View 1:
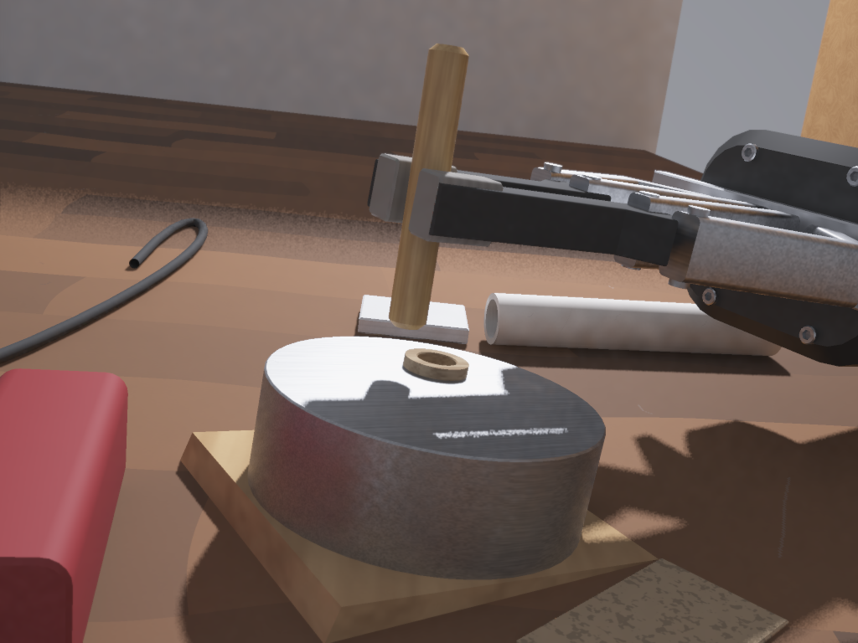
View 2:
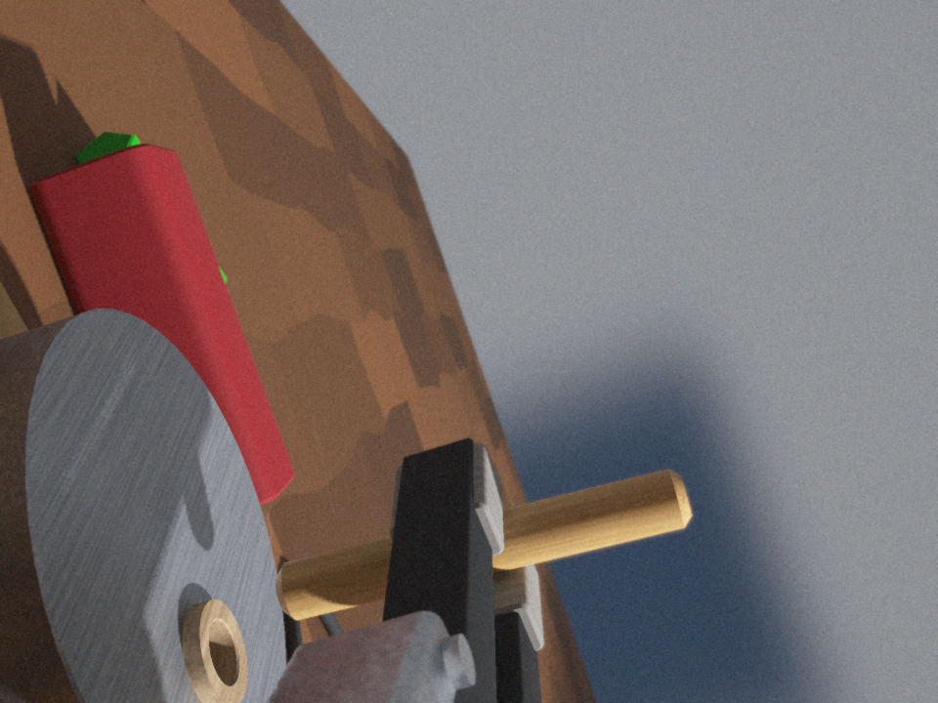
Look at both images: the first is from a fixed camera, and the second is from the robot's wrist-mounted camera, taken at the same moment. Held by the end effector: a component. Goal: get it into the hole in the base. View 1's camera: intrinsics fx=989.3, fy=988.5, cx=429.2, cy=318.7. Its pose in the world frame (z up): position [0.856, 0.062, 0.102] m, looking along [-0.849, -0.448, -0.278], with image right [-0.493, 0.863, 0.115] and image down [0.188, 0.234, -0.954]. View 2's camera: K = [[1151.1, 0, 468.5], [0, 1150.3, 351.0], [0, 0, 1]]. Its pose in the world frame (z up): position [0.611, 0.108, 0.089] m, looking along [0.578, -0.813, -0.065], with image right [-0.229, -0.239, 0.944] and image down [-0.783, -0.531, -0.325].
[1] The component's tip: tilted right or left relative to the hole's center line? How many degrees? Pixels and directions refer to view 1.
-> Right, 2°
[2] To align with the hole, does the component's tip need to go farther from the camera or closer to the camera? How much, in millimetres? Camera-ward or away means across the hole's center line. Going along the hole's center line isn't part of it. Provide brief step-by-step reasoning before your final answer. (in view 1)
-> View 1: tip at (406, 326), hole at (437, 358)
View 2: tip at (283, 593), hole at (224, 651)
Let g be the gap along the axis, d the offset away from view 1's camera, and s the offset to the right in view 1
s ≈ -7.7 mm
In view 1 it looks 5.3 mm out along the axis: 0.96 g + 0.27 d = 5.3
In view 2 it looks -5.7 mm across the axis (down is positive): 1.0 d + 0.05 s = -5.7
Solving: g = 7.0 mm, d = -5.3 mm
Answer: Farther, 5.3 mm
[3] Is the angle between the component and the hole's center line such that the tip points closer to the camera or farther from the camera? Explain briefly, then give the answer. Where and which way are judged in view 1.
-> If it were straight, the component would be seen about 76° from end-on
It's seen about 78° from end-on
Its rear end leans 78 - 76 = 2° farther from the camera, so its tip points closer to the camera
Answer: Closer
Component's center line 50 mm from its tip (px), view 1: (444, 83)
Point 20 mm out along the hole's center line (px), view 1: (455, 269)
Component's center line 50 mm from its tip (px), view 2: (633, 508)
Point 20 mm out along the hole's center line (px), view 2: (364, 613)
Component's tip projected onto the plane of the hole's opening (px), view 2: (236, 606)
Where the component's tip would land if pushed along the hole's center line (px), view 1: (400, 358)
